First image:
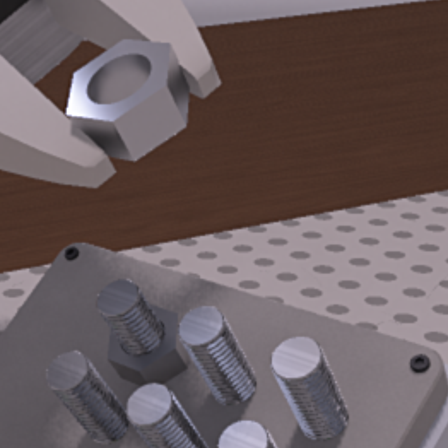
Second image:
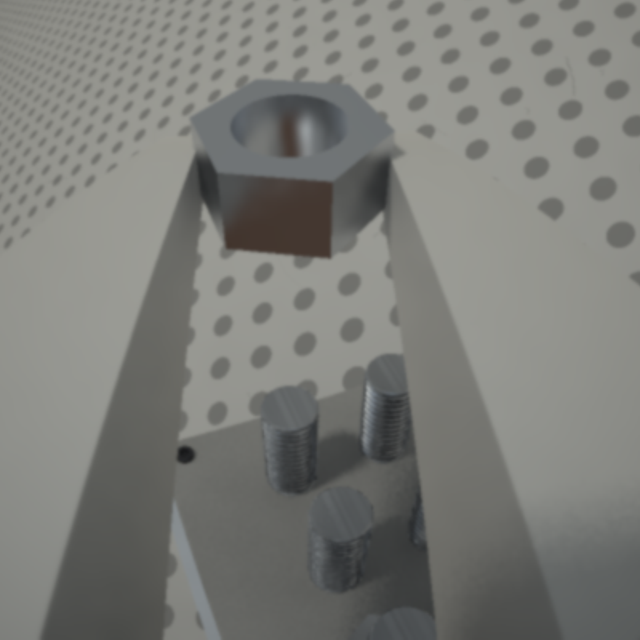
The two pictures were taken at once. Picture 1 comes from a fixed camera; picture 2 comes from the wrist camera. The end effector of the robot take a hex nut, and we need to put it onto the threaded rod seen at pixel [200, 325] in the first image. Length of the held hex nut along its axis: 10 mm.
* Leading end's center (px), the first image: (140, 120)
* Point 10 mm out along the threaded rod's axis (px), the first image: (186, 300)
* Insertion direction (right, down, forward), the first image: [0.41, 0.51, 0.75]
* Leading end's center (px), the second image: (291, 199)
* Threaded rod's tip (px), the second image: (341, 512)
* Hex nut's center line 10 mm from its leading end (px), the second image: (290, 125)
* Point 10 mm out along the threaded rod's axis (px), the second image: (343, 486)
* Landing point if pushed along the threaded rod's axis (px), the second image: (297, 485)
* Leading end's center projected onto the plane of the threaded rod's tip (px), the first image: (240, 317)
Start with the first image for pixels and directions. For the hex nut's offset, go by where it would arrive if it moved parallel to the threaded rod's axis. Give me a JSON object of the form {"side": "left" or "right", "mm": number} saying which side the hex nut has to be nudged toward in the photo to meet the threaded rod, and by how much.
{"side": "left", "mm": 9.0}
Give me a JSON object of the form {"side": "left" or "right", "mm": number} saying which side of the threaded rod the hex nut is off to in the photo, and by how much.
{"side": "right", "mm": 9.0}
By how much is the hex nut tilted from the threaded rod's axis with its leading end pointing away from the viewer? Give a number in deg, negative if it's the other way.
-2
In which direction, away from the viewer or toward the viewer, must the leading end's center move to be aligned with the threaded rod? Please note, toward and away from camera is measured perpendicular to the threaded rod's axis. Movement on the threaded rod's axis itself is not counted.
Away
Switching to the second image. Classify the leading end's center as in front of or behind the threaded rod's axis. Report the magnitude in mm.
Behind, 5.6 mm
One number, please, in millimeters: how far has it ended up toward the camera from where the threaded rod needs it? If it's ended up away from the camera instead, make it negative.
-5.6 mm
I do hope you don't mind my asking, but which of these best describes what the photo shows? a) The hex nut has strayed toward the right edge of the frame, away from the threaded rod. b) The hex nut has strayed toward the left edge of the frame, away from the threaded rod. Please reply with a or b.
b
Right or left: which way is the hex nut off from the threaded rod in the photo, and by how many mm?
Left, 8.0 mm
